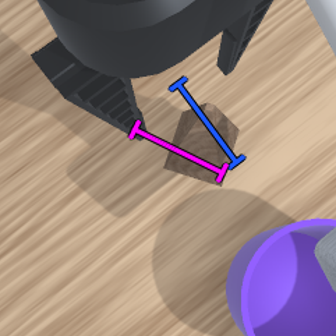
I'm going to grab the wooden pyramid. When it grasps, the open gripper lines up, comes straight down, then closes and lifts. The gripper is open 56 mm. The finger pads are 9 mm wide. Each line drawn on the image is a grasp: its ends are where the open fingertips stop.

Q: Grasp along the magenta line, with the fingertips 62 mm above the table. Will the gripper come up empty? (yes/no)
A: yes
